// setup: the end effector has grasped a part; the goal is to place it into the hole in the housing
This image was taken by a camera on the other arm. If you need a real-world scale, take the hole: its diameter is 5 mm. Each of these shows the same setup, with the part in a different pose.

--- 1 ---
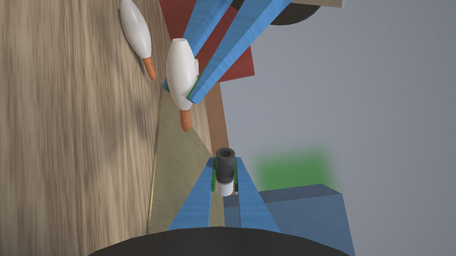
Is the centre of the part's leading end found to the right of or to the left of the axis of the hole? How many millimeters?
left, 17.8 mm
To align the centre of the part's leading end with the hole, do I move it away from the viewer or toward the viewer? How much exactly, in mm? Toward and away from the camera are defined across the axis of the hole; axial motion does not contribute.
toward, 18.6 mm
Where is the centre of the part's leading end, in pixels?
(186, 131)
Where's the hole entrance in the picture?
(225, 153)
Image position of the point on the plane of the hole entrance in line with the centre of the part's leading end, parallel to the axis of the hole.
(186, 131)

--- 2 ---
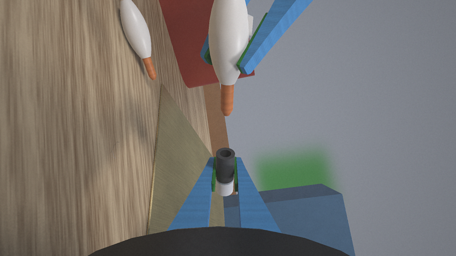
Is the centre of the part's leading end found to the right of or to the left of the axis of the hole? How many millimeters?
0.0 mm
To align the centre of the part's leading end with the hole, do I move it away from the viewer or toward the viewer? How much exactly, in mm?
0.0 mm
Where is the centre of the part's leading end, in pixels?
(226, 114)
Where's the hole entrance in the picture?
(225, 153)
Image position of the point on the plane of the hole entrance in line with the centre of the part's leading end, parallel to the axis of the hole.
(225, 153)

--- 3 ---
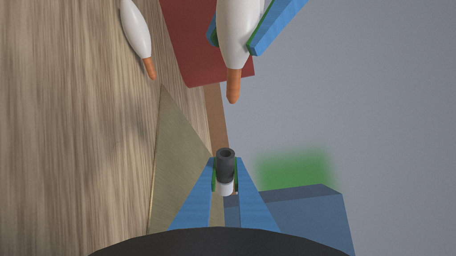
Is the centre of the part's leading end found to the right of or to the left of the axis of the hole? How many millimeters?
right, 2.0 mm
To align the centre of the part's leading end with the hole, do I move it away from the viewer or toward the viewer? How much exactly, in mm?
away, 2.4 mm
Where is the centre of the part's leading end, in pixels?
(232, 102)
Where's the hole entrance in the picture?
(225, 153)
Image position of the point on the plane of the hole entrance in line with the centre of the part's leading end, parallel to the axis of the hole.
(230, 157)
